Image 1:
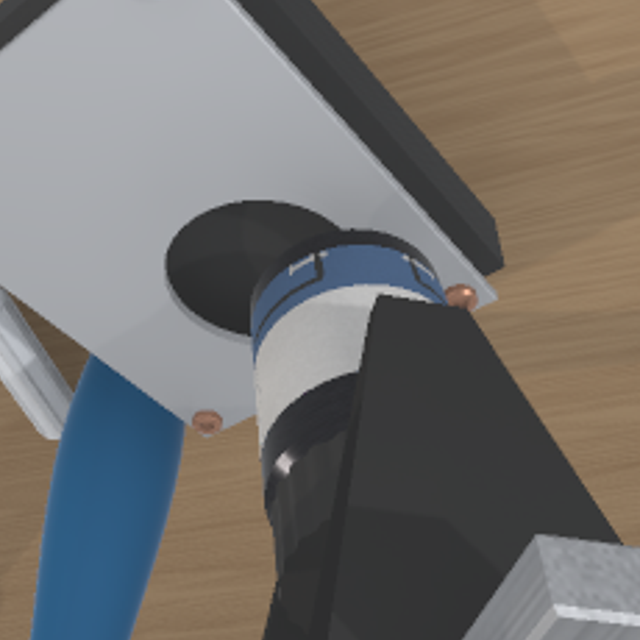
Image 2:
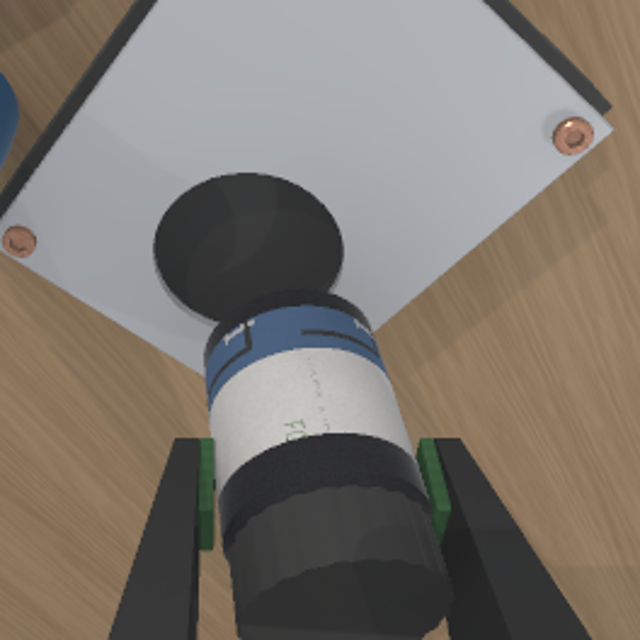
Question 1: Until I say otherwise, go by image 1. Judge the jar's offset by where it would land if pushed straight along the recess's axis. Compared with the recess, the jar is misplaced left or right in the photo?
Right

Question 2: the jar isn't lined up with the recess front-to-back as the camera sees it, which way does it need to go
back, away from the camera

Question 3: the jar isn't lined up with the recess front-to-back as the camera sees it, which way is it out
forward, toward the camera

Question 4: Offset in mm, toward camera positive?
6 mm

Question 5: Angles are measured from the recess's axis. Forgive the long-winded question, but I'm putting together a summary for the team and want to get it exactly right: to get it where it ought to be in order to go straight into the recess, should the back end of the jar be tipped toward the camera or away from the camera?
Away

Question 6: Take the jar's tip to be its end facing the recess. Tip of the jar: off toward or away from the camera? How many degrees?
Away, 7.1°

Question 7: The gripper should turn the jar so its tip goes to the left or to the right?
So the tip goes to the right.

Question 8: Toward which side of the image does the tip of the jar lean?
Left
